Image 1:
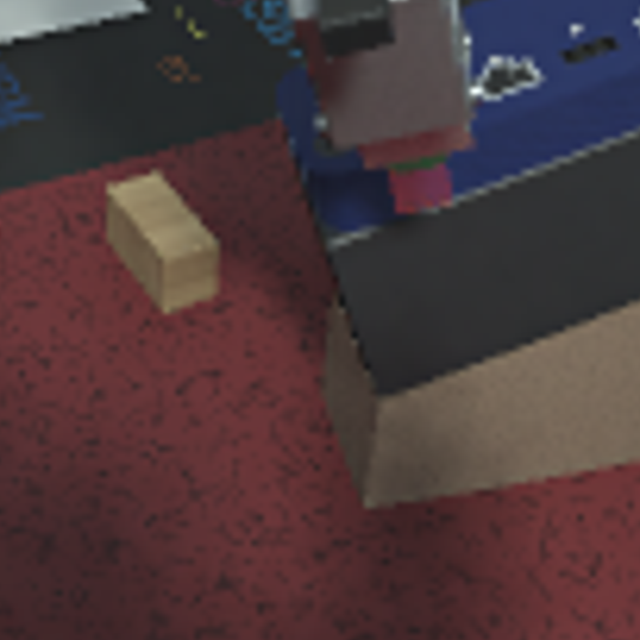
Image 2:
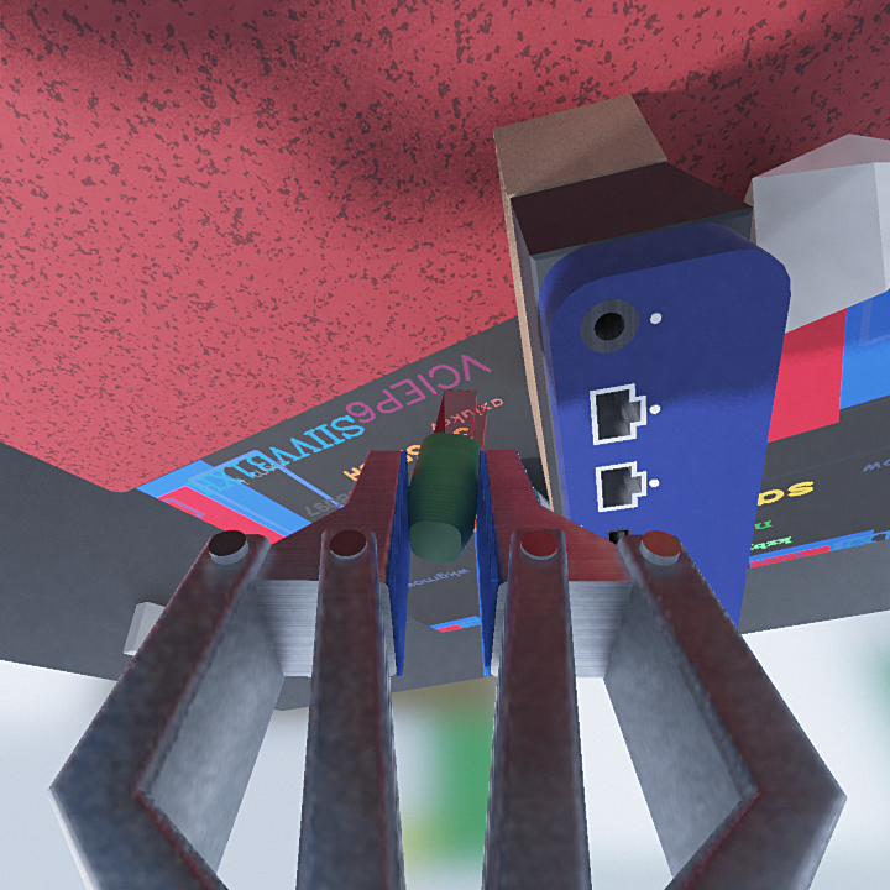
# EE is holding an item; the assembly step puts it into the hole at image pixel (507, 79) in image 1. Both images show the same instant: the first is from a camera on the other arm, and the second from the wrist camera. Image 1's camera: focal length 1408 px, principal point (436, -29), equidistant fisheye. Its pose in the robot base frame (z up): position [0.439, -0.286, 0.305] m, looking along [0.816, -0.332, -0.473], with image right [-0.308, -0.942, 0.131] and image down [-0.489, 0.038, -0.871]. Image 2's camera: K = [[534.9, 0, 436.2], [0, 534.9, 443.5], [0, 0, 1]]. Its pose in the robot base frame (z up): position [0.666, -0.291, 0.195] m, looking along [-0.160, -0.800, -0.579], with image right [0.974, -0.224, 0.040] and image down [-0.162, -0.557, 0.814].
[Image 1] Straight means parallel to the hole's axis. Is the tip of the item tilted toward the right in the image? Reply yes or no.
no

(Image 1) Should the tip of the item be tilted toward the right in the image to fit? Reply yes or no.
yes

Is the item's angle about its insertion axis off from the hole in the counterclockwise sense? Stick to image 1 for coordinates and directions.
No.

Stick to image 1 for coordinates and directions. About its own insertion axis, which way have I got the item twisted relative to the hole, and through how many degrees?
Clockwise, through 13 degrees.

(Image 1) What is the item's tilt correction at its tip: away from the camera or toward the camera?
The tip needs 7° toward the camera.

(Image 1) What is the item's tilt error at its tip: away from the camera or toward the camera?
The tip is off by 7° away from the camera.

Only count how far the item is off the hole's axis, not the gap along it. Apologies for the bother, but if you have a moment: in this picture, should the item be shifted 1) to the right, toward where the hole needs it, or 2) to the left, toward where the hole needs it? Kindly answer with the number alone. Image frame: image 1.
1

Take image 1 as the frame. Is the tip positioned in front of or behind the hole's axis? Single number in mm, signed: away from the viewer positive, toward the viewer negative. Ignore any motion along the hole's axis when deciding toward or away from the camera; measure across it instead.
-36.5

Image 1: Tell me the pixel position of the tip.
(423, 198)

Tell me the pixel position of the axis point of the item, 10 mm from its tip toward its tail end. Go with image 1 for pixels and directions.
(418, 167)

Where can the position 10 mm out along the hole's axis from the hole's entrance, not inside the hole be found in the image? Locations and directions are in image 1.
(500, 46)

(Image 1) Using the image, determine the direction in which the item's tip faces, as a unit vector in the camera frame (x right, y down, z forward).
[0.11, 0.76, 0.65]

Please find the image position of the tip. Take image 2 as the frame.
(460, 412)

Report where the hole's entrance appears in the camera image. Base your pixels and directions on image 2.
(616, 487)

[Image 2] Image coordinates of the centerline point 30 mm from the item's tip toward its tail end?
(439, 519)

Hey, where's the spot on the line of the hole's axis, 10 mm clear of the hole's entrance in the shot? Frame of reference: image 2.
(627, 517)

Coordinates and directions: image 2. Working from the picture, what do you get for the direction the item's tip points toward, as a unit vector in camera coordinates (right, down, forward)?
[0.15, -0.64, 0.76]

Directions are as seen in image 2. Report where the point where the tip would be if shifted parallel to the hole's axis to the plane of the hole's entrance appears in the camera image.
(460, 404)

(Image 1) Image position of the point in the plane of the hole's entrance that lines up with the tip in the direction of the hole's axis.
(426, 209)

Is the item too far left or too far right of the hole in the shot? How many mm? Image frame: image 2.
Left, 29.9 mm

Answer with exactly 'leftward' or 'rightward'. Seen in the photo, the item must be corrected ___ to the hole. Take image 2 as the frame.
rightward

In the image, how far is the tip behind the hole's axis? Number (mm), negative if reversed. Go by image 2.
-31.6

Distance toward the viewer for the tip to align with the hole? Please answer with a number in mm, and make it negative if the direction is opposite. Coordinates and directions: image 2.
-31.6
